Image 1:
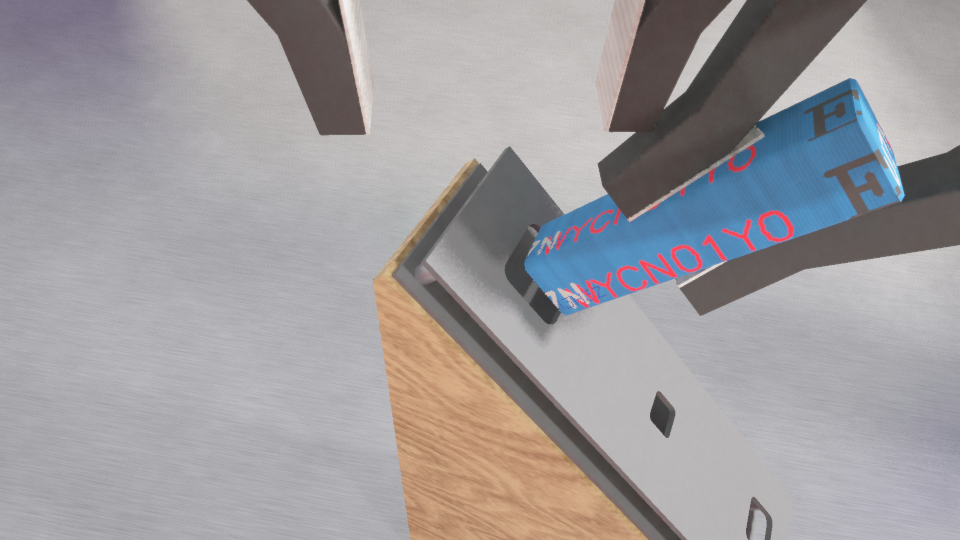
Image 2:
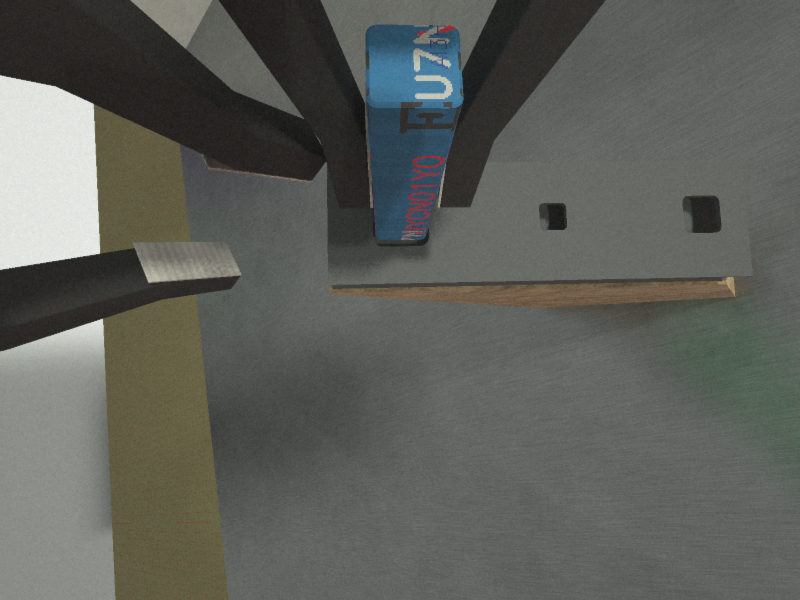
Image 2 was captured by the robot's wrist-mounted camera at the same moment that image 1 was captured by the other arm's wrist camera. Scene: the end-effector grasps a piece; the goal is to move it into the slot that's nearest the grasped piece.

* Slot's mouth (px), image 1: (542,273)
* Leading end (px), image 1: (553,270)
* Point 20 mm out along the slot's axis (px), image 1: (604,252)
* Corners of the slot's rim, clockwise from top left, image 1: (533,218), (579,274), (552,330), (500,272)
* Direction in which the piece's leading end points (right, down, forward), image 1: [-0.70, 0.32, 0.64]
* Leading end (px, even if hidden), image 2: (400,216)
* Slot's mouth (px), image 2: (400,218)
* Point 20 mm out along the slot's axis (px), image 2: (402,201)
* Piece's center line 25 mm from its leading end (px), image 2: (403,184)
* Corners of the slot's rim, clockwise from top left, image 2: (372,192), (427,191), (429,245), (373,246)
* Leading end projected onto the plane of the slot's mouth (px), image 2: (400,219)
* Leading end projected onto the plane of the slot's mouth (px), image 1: (541,273)
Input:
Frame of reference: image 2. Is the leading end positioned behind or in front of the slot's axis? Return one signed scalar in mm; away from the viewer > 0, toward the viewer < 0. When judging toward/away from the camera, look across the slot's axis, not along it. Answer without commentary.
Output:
-0.4
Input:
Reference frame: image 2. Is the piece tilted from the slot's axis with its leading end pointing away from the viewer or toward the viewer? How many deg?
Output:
7° toward
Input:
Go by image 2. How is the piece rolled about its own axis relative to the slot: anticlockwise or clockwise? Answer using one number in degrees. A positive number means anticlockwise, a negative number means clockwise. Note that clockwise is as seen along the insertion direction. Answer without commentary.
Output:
0
